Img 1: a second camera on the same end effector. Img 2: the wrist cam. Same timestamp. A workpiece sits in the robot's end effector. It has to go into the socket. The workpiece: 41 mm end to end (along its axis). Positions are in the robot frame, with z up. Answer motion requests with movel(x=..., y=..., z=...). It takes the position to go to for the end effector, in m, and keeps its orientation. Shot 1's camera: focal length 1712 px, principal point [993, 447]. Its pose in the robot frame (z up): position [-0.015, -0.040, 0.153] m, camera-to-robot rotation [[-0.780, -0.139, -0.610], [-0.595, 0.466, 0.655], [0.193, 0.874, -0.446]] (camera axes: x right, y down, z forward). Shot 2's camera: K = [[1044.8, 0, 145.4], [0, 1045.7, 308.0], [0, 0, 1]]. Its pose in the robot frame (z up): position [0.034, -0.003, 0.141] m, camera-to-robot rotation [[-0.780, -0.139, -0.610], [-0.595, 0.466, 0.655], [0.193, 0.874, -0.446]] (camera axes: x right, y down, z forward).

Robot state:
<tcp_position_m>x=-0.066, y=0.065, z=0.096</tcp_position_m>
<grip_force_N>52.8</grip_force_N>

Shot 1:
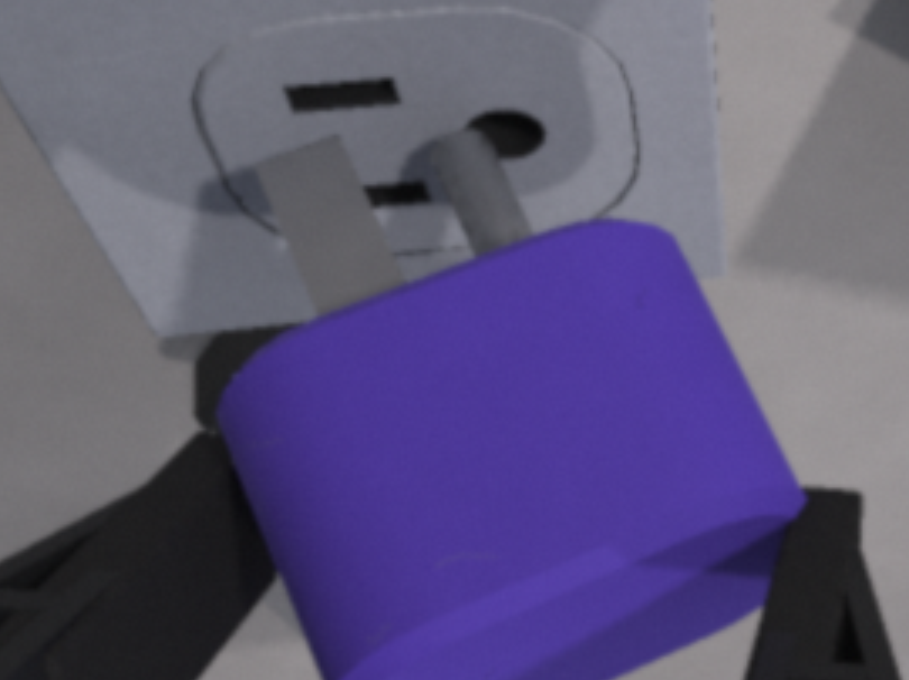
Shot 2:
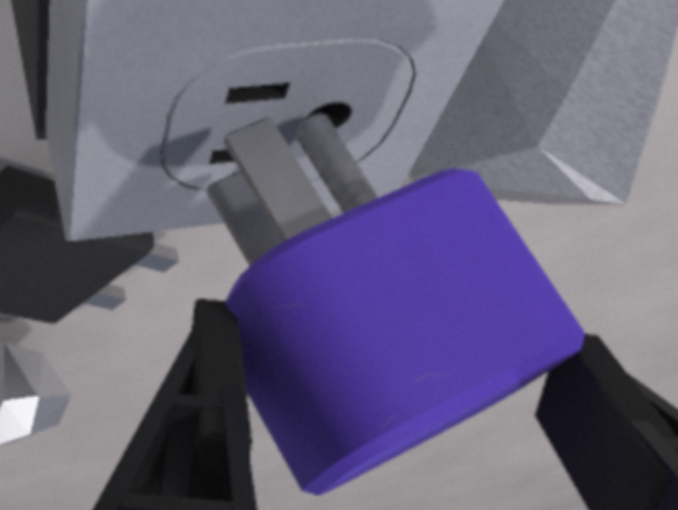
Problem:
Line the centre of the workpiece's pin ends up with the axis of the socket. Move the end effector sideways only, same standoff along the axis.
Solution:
movel(x=-0.069, y=0.064, z=0.096)
